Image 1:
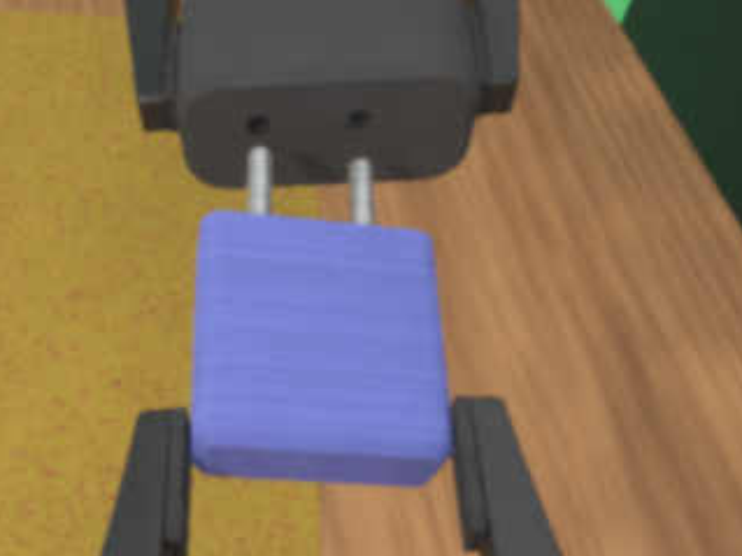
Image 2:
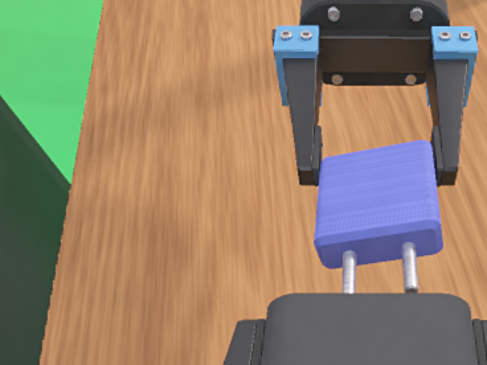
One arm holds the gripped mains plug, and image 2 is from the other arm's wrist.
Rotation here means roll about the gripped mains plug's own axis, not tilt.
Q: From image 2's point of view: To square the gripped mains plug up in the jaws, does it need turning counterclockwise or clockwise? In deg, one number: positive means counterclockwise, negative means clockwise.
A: -12
